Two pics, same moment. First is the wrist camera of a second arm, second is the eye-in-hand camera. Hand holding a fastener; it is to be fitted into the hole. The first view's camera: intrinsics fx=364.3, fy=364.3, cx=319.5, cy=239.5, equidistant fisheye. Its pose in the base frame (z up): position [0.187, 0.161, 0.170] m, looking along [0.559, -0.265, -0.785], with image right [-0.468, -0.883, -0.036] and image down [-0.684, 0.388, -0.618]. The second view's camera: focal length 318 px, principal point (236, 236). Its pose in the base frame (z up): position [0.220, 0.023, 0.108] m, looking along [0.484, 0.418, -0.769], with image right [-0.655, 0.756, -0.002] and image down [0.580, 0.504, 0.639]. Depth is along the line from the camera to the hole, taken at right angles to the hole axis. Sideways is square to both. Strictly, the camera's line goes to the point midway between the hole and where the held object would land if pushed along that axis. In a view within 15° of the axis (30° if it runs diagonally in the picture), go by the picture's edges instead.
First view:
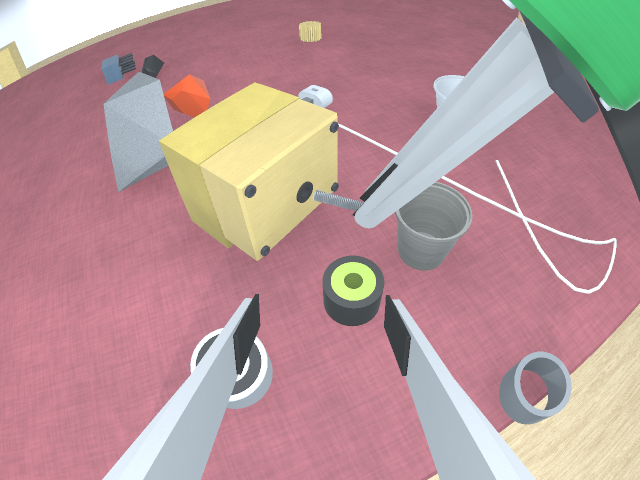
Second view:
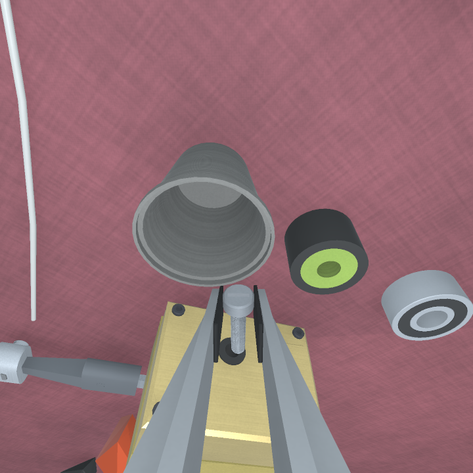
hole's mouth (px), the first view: (305, 192)
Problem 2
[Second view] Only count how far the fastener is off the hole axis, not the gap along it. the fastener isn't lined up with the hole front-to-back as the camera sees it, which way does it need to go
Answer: back, away from the camera
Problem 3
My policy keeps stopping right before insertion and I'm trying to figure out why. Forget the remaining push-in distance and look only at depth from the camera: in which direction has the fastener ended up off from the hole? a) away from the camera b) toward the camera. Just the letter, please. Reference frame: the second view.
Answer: b
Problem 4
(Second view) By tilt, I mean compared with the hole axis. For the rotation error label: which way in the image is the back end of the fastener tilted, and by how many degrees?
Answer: Left, 16°
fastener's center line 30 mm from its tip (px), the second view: (238, 301)
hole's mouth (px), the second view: (232, 350)
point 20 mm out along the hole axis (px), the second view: (246, 324)
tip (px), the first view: (315, 195)
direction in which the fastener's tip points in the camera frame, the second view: [0.00, 0.78, 0.63]
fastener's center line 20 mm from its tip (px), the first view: (351, 204)
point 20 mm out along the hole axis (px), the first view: (334, 208)
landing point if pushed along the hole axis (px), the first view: (304, 189)
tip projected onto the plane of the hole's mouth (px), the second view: (233, 356)
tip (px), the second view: (238, 347)
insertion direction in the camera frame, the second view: [-0.31, 0.73, 0.61]
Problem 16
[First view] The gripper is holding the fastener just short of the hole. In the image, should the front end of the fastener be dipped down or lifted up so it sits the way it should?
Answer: up
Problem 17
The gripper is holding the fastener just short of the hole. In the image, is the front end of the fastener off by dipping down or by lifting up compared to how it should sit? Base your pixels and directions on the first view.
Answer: down
